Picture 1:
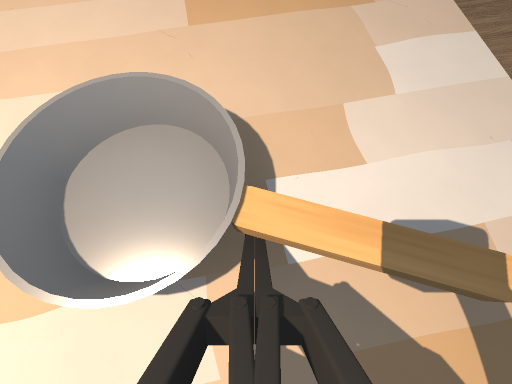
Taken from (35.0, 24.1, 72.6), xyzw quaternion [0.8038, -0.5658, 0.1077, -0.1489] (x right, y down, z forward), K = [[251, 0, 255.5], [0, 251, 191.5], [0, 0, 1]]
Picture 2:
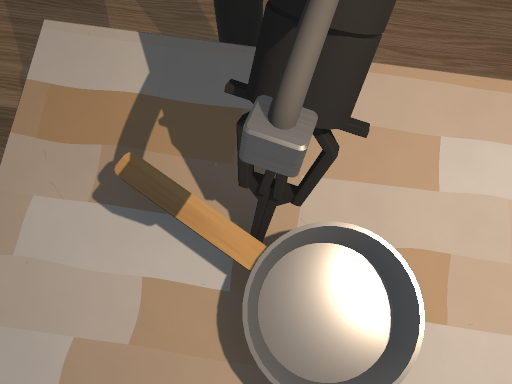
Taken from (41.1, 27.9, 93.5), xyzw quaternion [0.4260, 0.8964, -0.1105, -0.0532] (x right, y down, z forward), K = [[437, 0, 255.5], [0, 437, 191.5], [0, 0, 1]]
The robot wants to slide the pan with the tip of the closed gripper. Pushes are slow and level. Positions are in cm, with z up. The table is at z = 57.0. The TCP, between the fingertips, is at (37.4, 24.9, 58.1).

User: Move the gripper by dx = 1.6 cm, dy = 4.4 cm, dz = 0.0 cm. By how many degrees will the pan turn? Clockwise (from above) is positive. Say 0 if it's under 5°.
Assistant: -12

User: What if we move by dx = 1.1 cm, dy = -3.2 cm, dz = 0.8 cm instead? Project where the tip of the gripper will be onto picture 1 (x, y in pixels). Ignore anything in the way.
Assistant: (316, 240)

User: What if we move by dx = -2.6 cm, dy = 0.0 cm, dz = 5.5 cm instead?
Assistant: (228, 287)

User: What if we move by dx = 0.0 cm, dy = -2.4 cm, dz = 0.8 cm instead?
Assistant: (296, 254)

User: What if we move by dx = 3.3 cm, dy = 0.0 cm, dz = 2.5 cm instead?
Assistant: (276, 174)
